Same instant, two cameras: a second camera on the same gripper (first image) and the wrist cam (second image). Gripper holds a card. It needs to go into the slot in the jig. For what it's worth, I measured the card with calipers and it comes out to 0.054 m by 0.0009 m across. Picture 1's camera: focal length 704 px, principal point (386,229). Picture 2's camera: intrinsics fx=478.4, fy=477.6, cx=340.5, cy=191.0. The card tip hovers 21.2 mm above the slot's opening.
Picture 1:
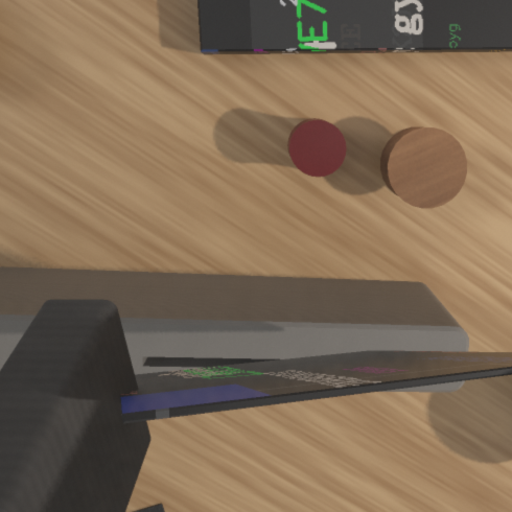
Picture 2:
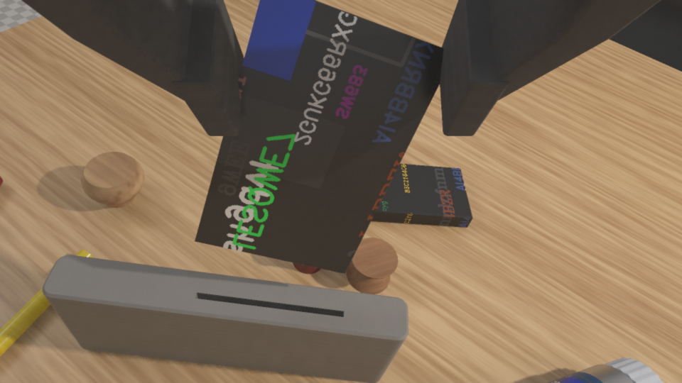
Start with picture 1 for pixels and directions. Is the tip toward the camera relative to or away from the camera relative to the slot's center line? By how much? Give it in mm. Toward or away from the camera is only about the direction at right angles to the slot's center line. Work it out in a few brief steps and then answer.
Picture 1: tip at (253,364), slot at (259,363)
Picture 2: tip at (272,257), slot at (270,304)
Let g be the gap along the axis, d the offset away from picture 1's camera, and s the offset to the right in picture 1
s ≈ -1.5 mm
In picture 1 it looks 0.3 mm out along the axis: 0.34 g + 0.94 d + 0.01 s = 0.3
In picture 2 it looks 16.0 mm out along the axis: 0.44 g - 0.89 d - 0.13 s = 16.0
Solving: g = 21.1 mm, d = -7.3 mm
Answer: Toward, 7.3 mm

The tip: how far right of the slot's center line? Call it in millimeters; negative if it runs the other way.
-1.5

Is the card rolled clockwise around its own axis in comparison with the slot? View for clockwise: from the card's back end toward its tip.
No

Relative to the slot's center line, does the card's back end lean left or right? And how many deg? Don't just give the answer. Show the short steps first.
Tip at (253,364)
50 mm back along its center line: (313,372)
If it were straight, that would be at (239,483)
The difference has a component of 62.5 px right
At about 6.83 px/mm, that's 62.5 / 6.83 = 9.2 mm
Its back end leans asin(9.2 / 50) = 11° that way, so its tip points left
Answer: Right, 11°

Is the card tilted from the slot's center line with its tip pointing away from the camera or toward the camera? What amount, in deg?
Away, 19°

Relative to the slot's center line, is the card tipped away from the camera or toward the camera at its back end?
Toward

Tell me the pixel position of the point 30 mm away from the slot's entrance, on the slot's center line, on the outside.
(255,414)

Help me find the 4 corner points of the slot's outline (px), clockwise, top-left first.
(142,356), (371,360), (371,370), (142,366)

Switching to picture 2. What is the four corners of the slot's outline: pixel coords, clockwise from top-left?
(196,292), (344,311), (343,317), (194,298)

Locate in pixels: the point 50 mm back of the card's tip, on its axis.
(319,136)

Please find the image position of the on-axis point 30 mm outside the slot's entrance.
(273,263)

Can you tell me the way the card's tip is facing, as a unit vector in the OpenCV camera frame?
[-0.35, 0.80, 0.49]

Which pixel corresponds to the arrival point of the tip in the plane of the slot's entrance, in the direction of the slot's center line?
(270,286)

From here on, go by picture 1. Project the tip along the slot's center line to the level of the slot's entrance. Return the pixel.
(256,334)

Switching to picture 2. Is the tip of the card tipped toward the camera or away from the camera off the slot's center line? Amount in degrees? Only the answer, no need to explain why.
Toward, 18°

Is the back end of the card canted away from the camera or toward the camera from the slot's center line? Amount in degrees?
Away, 18°
